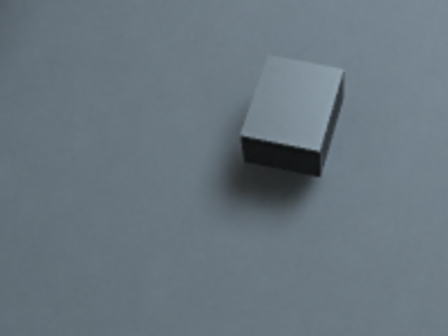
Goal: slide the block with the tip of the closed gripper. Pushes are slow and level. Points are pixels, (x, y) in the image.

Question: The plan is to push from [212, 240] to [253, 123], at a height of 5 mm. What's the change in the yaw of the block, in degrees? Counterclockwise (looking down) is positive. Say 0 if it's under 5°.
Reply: -34
